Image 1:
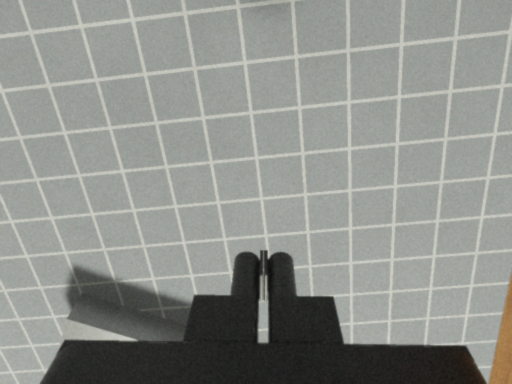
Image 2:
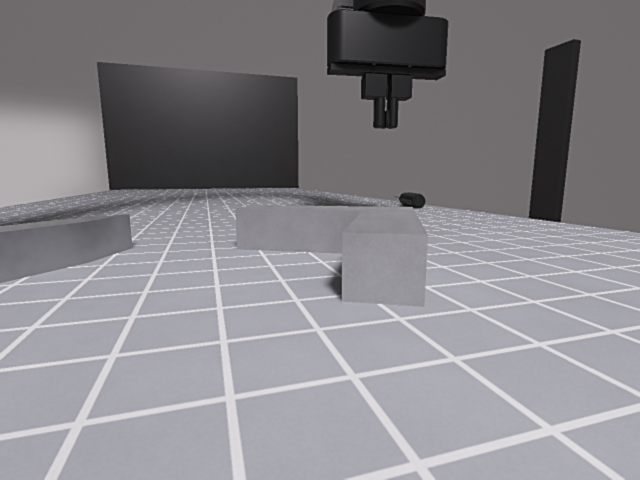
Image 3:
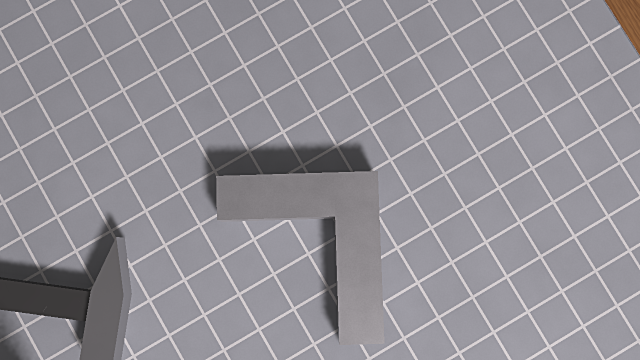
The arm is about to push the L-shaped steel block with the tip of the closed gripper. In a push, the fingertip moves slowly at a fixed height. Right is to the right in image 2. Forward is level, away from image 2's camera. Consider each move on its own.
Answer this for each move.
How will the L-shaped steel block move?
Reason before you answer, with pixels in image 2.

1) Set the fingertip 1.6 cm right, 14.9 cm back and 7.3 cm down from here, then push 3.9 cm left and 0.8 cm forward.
Center of mass: (347, 235)
Path: (454, 224) to (385, 222)
Looking along the push, its line passes 2.9 cm right of the center of mass.
Pushing on the right turns it counterclockwise.
Answer: It slides, and turns counterclockwise by about 20° (seen from above).

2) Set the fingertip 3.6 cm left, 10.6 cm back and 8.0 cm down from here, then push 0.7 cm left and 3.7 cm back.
Center of mass: (347, 235)
Path: (357, 226) to (351, 235)
The line of the push goes through the center of mass.
That leaves almost no lever to turn it.
Answer: It slides along with almost no turn.

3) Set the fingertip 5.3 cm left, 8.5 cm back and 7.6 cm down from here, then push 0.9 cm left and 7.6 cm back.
Center of mass: (347, 235)
Path: (332, 217) to (321, 232)
Looking along the push, its line passes 1.5 cm right of the center of mass.
Pushing on the right turns it counterclockwise.
Answer: It slides, and turns counterclockwise by about 20° (seen from above).

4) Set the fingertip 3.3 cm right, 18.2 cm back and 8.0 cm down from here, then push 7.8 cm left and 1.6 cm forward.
Center of mass: (347, 235)
Path: (509, 245) to (352, 240)
The line of the push goes through the center of mass.
That leaves almost no lever to turn it.
Answer: It slides along with almost no turn.

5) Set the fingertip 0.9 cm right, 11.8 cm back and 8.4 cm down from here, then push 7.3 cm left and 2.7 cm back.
Center of mass: (347, 235)
Path: (426, 234) to (318, 241)
Looking along the push, its line passes 2.5 cm right of the center of mass.
Pushing on the right turns it counterclockwise.
Answer: It slides, and turns counterclockwise by about 20° (seen from above).

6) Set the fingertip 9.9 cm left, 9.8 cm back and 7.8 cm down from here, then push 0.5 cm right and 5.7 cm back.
Center of mass: (347, 235)
Path: (269, 222) to (264, 234)
Looking along the push, its line passes 4.6 cm right of the center of mass.
Pushing on the right turns it counterclockwise.
Answer: It slides, and turns counterclockwise by about 30° (seen from above).

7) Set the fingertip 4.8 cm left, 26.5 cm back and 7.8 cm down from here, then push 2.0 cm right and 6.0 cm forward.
Center of mass: (347, 235)
Path: (369, 295) to (397, 251)
Looking along the push, its line passes 3.1 cm right of the center of mass.
Pushing on the right turns it counterclockwise.
Answer: It slides, and turns counterclockwise by about 15° (seen from above).

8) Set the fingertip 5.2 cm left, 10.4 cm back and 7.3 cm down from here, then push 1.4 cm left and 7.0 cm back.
Center of mass: (347, 235)
Path: (334, 216) to (312, 231)
Looking along the push, its line passes 1.7 cm right of the center of mass.
Pushing on the right turns it counterclockwise.
Answer: It slides, and turns counterclockwise by about 30° (seen from above).
